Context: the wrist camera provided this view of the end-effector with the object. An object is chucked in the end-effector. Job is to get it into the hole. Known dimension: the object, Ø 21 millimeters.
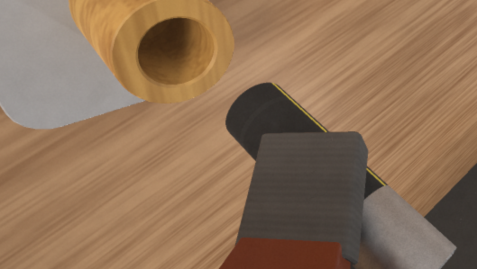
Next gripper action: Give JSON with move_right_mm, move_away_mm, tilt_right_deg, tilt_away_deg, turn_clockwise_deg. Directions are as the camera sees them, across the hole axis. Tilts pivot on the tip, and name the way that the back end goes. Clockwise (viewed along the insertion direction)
{"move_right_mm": -4.3, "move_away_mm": -14.9, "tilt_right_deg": 0, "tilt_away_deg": -4, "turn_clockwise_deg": 0}
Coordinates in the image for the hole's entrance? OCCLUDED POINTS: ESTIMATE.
(179, 54)
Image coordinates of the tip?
(255, 110)
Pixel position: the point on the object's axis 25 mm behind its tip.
(307, 161)
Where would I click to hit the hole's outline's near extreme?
(153, 28)
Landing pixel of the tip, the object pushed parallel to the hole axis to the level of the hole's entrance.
(218, 73)
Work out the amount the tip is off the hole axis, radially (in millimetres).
16
